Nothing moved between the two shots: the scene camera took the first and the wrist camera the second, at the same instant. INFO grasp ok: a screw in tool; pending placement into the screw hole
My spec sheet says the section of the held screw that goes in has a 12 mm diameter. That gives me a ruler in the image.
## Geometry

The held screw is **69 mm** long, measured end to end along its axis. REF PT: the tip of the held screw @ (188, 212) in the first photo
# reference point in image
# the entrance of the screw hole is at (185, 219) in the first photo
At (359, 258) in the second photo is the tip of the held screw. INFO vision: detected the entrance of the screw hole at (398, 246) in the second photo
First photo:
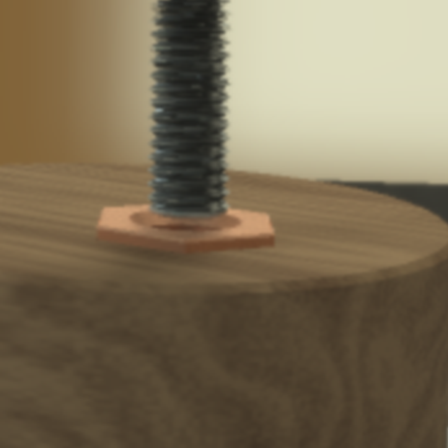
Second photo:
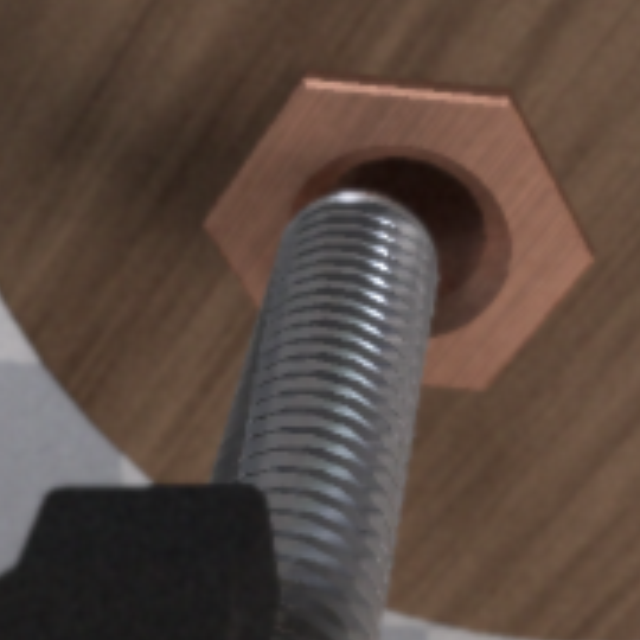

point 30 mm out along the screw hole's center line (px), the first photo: (190, 19)
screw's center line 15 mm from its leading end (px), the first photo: (189, 111)
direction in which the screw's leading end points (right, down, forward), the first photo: [0.01, 0.99, 0.12]
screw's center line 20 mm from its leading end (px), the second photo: (325, 411)
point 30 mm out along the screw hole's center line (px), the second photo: (352, 492)
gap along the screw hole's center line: 1.7 mm
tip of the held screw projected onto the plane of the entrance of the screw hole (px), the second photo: (362, 247)
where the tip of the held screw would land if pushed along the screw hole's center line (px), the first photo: (187, 223)
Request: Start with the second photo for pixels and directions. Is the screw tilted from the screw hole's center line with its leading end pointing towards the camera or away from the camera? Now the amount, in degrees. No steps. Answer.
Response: 1° away
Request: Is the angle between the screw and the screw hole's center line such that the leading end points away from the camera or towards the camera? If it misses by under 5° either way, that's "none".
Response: none
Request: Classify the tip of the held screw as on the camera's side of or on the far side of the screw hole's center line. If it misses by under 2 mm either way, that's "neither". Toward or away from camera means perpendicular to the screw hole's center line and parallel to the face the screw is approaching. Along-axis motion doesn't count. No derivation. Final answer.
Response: neither
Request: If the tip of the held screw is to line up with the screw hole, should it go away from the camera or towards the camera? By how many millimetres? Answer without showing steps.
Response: 0.8 mm towards
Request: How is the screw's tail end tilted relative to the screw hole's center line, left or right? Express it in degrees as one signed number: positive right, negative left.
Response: 0
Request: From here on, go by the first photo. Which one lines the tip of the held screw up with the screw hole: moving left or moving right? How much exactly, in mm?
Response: 0.4 mm left
